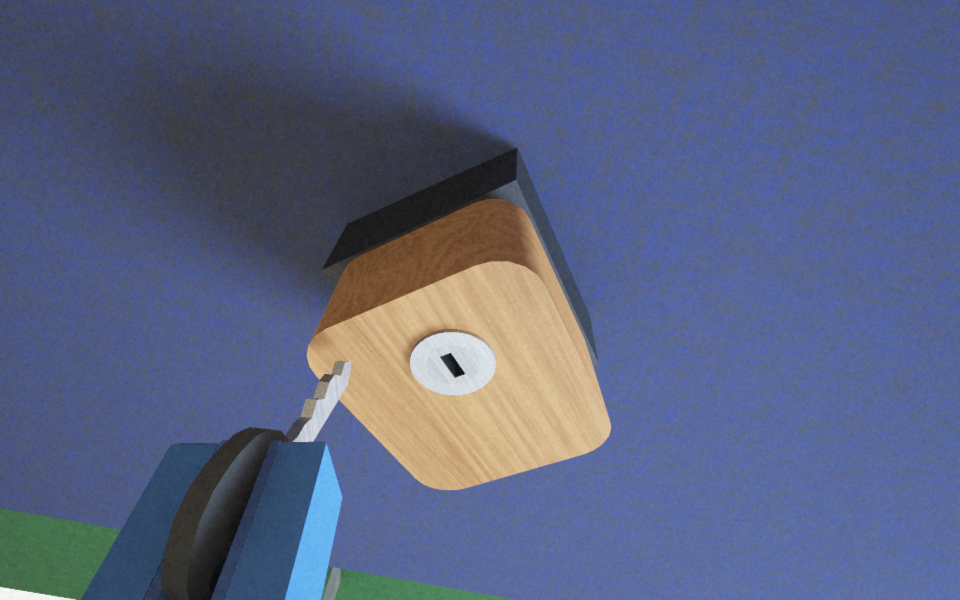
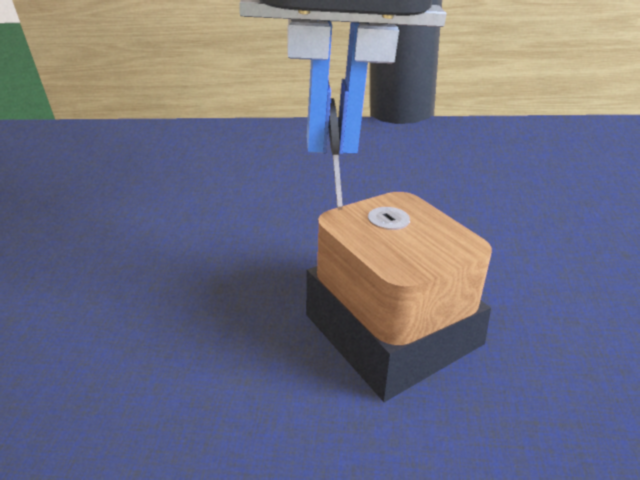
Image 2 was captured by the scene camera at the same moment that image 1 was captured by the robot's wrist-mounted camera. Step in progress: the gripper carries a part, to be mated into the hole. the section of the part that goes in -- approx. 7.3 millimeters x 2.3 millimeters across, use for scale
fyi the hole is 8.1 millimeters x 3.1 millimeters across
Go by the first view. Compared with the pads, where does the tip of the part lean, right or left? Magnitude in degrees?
right, 8.3 deg
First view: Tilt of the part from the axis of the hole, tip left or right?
right
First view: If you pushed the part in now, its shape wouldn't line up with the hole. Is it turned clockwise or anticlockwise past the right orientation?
It's turned clockwise past it.
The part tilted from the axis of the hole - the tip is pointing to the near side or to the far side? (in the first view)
far side
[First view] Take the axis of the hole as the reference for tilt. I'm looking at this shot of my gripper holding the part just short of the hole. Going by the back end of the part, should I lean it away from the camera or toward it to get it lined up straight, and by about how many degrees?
Away from the camera, 8.0°
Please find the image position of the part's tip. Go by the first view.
[346, 364]
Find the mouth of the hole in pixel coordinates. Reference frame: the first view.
[452, 365]
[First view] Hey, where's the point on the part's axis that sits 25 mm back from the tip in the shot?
[297, 438]
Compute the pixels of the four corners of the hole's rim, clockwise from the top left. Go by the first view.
[439, 356], [450, 352], [465, 373], [454, 377]
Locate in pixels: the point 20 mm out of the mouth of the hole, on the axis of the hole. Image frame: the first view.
[448, 430]
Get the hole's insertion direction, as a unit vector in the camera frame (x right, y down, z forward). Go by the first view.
[-0.01, -0.57, 0.82]
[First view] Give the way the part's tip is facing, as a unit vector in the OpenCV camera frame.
[0.10, -0.43, 0.90]
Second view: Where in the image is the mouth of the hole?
[388, 217]
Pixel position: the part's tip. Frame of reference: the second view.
[340, 209]
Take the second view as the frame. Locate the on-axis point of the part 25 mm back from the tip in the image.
[335, 162]
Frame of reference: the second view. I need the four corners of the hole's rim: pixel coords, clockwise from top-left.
[381, 214], [386, 212], [396, 219], [391, 221]
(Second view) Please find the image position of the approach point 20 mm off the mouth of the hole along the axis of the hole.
[392, 182]
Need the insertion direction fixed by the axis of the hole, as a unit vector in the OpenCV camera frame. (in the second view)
[-0.02, 0.84, 0.55]
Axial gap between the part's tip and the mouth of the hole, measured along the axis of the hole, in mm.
3.4 mm
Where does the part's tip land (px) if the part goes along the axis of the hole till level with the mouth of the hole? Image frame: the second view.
[339, 215]
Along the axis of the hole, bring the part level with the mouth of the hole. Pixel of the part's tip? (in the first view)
[349, 355]
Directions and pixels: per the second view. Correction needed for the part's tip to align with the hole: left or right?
right
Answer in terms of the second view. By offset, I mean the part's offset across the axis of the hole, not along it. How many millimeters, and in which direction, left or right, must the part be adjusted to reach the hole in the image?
25.5 mm, right
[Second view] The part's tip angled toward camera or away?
toward
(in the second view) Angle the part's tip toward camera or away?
away
